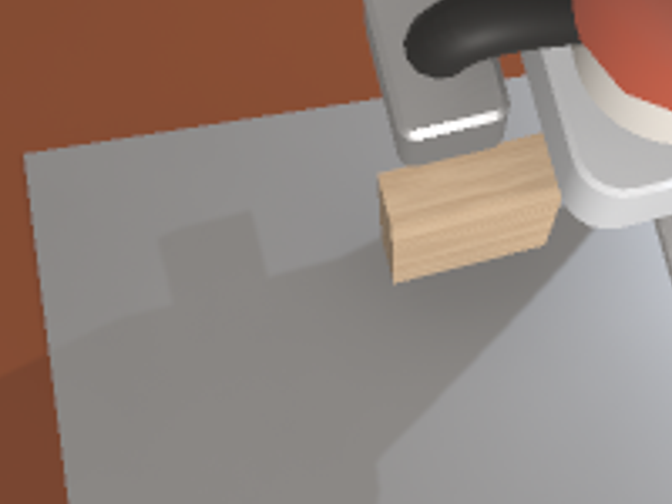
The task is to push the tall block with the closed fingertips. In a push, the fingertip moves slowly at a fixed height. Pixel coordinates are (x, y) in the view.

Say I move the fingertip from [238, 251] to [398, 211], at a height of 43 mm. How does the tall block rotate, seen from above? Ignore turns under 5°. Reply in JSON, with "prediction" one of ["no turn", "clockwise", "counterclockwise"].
{"prediction": "no turn"}
